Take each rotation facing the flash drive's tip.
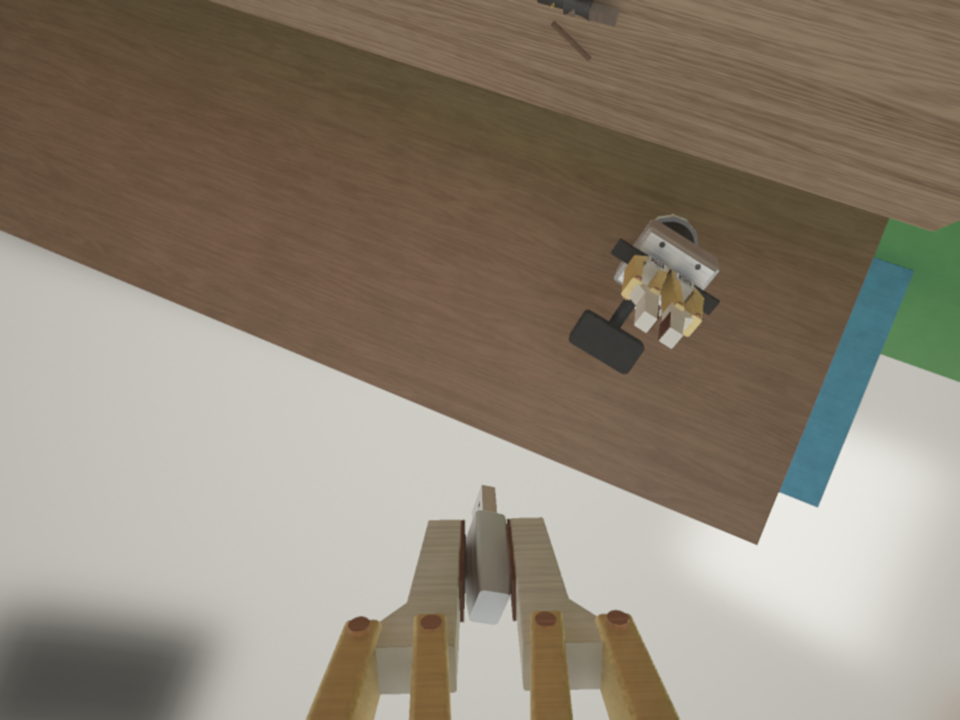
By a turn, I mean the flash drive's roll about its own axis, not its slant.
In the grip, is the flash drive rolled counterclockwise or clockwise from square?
counterclockwise
